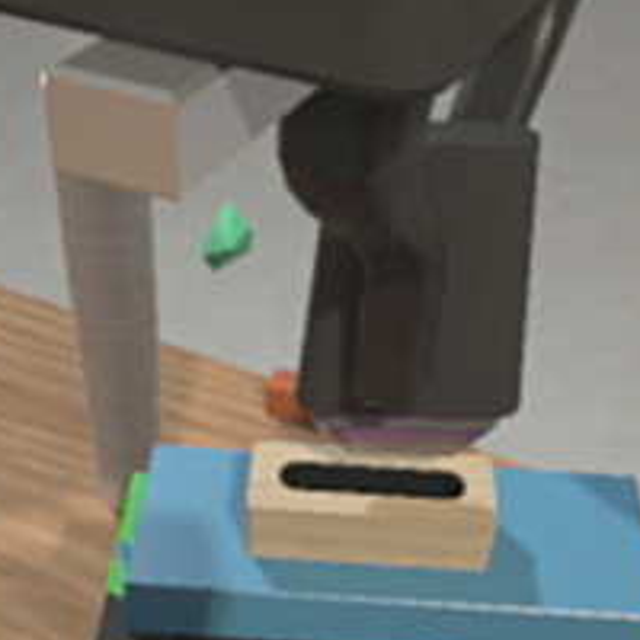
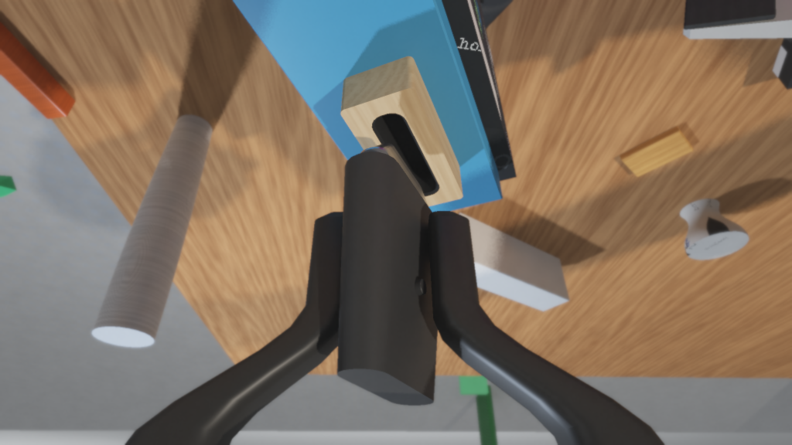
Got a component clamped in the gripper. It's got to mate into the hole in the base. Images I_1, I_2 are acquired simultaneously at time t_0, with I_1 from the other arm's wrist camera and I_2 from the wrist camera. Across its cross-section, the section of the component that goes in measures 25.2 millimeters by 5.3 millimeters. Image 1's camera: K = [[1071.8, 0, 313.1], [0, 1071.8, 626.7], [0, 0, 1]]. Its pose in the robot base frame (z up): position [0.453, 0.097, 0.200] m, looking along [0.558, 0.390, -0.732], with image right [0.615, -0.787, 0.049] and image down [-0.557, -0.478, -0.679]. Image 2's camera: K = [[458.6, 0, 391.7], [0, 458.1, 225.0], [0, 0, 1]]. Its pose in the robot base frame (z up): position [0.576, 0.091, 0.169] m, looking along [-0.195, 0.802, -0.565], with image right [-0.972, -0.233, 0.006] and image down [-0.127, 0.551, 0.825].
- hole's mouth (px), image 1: (372, 480)
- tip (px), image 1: (401, 449)
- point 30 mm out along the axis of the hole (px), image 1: (394, 288)
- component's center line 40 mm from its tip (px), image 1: (434, 153)
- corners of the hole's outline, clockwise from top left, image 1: (284, 461), (461, 473), (463, 499), (281, 487)
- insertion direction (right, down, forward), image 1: [-0.05, 0.68, 0.73]
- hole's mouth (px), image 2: (408, 159)
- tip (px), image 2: (400, 168)
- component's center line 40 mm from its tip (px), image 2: (390, 373)
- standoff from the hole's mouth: 5 mm
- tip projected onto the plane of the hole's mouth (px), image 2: (399, 149)
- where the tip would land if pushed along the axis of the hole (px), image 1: (397, 479)

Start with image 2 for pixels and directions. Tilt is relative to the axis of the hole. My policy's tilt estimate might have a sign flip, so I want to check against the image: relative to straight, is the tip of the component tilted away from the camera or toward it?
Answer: The tip is tilted toward the camera.

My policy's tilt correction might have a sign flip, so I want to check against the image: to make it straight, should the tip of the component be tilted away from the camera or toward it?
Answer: The tip should be tilted away from the camera.

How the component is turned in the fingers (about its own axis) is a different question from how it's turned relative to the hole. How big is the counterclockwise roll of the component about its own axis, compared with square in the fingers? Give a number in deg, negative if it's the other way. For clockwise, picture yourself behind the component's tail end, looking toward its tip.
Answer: +25

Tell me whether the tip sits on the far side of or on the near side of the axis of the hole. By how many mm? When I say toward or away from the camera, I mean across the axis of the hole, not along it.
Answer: near side, 3 mm

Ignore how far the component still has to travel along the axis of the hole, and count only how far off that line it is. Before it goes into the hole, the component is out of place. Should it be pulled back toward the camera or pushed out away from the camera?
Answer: Pushed out

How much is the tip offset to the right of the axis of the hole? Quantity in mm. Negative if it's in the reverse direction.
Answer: -2

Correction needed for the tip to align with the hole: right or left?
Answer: right

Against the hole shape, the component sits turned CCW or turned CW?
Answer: CCW

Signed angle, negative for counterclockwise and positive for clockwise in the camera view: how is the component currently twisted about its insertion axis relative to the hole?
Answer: -3°
